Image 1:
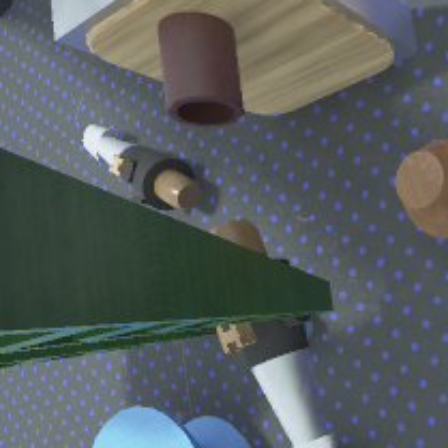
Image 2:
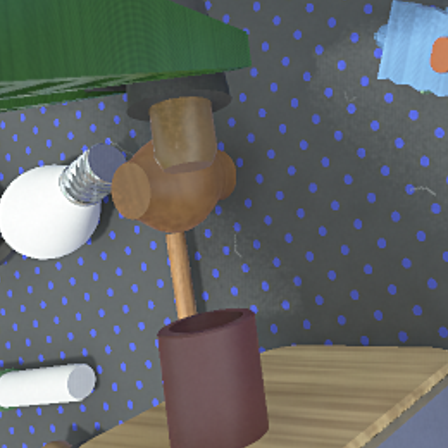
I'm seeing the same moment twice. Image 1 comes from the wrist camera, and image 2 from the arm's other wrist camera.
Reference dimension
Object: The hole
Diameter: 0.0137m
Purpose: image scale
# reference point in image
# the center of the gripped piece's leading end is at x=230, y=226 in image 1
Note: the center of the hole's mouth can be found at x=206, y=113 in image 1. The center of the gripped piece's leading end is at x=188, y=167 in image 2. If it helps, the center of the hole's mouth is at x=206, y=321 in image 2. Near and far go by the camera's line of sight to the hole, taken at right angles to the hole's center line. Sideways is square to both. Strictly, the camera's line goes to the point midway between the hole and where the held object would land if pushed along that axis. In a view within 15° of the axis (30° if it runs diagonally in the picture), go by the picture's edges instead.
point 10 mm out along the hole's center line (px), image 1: x=210, y=151
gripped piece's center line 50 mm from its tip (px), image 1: x=300, y=414
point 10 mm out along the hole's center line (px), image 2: x=200, y=268
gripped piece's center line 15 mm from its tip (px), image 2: x=178, y=95
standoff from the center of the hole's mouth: 29 mm
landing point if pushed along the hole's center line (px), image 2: x=206, y=318
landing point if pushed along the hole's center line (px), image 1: x=217, y=113
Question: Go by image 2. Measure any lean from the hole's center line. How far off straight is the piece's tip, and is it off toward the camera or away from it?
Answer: 13°, toward the camera
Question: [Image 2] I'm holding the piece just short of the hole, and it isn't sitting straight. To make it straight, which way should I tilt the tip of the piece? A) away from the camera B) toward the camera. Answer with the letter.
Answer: A
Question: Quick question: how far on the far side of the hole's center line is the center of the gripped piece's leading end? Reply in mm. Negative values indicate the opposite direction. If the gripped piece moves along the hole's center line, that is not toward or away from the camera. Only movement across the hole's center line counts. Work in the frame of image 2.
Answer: 3
